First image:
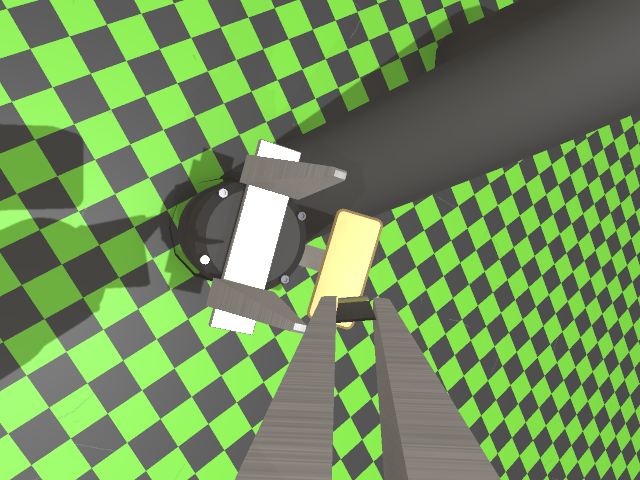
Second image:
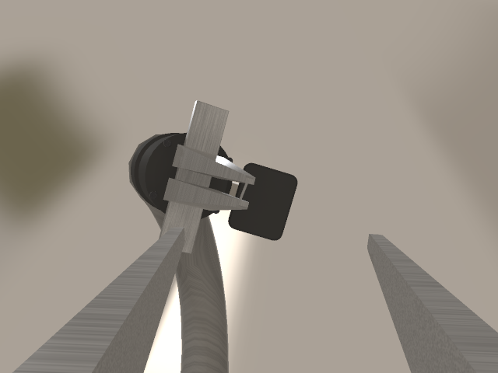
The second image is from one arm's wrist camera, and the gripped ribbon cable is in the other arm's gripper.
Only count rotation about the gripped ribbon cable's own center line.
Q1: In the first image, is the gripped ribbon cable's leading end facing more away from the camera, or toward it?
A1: Away
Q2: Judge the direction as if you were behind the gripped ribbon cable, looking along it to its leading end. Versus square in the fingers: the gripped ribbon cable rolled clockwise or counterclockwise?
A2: Counterclockwise
